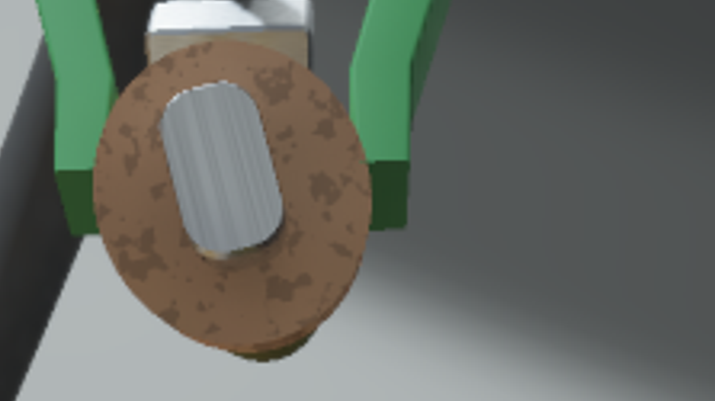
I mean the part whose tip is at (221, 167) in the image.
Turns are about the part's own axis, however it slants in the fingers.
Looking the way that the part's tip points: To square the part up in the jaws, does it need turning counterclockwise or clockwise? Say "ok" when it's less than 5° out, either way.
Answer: counterclockwise
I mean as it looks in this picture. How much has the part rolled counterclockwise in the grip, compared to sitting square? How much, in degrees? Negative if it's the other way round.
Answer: 13.4
